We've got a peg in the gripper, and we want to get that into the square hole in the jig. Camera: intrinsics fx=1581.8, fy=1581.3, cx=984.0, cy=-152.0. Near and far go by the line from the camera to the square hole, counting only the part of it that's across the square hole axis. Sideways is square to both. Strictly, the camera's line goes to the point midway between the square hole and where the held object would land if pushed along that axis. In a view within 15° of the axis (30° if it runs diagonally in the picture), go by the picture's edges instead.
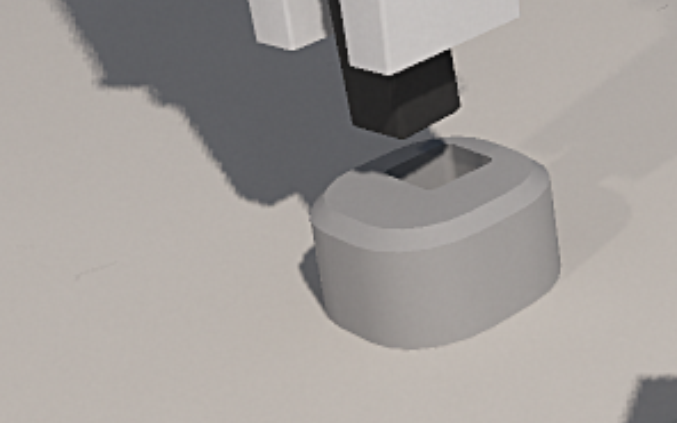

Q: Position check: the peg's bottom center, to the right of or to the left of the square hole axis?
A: left
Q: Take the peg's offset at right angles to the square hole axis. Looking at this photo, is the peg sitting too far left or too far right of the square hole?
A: It's sitting too far left.
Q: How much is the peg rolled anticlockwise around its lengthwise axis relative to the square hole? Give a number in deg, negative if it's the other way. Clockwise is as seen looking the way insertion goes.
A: 4
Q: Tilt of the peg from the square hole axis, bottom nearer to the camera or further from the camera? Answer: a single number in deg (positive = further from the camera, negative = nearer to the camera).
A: 1
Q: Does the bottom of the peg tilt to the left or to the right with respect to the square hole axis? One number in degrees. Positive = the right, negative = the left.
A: 2
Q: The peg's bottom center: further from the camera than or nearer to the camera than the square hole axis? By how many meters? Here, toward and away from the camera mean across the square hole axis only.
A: nearer, 0.0018 m
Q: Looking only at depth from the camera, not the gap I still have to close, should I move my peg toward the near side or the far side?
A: Toward the far side.
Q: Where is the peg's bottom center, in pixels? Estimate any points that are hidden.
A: (407, 118)
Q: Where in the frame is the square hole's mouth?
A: (439, 165)
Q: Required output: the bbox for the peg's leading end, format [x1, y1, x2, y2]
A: [355, 97, 459, 140]
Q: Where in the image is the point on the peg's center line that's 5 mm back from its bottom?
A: (401, 82)
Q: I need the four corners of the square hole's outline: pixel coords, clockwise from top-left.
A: (381, 172), (447, 141), (496, 159), (430, 191)
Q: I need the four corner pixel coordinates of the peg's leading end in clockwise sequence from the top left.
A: (355, 126), (411, 97), (459, 110), (403, 140)
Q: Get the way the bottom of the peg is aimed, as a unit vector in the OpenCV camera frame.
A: [0.06, 0.95, 0.29]
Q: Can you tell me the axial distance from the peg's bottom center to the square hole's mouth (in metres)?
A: 0.0081 m
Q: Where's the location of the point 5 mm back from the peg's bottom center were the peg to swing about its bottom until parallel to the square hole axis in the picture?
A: (402, 82)
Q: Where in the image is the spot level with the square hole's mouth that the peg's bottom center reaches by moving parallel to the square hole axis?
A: (416, 176)
